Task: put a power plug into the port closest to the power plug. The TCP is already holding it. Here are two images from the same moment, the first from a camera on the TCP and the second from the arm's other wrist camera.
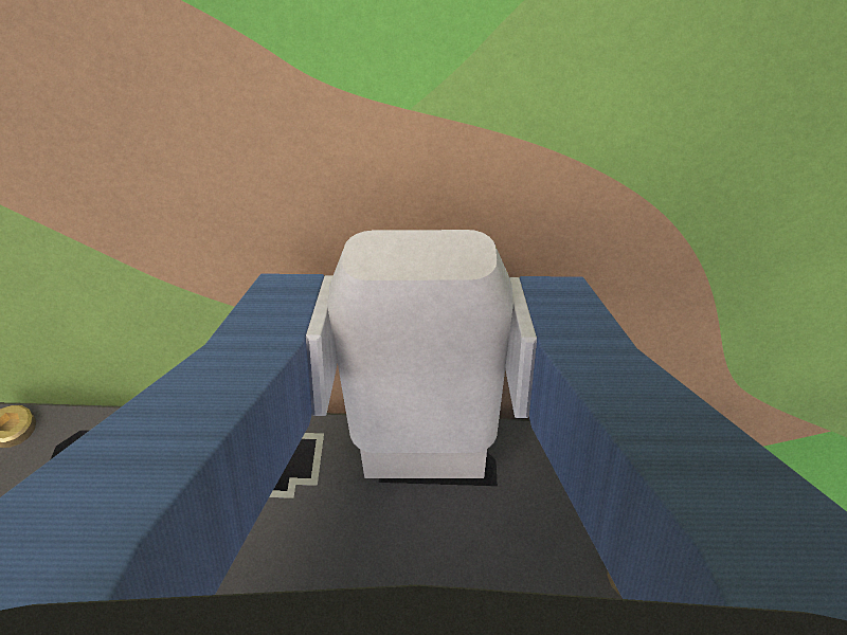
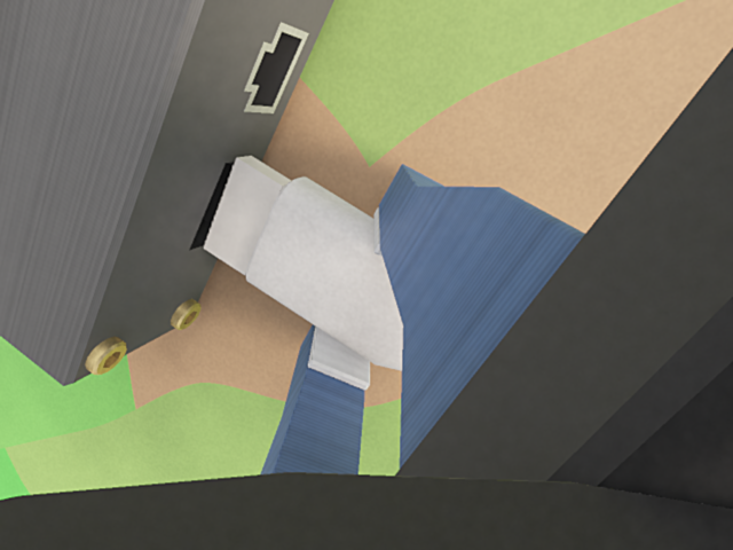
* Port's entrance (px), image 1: (438, 462)
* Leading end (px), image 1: (424, 458)
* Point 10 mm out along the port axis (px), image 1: (441, 429)
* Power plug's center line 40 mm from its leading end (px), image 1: (420, 274)
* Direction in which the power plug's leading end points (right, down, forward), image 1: [0.02, 0.67, 0.75]
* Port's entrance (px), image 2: (219, 205)
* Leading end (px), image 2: (230, 201)
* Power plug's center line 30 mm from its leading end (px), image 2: (371, 290)
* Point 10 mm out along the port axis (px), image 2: (262, 236)
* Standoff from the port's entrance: 1.8 mm
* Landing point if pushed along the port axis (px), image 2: (222, 195)
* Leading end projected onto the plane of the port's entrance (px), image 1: (424, 463)

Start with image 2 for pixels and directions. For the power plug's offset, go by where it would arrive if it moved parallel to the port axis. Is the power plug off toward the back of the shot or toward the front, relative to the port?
Toward the front

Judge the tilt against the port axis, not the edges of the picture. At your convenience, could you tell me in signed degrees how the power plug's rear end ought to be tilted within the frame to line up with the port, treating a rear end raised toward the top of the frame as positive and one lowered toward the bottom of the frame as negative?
-2.7°
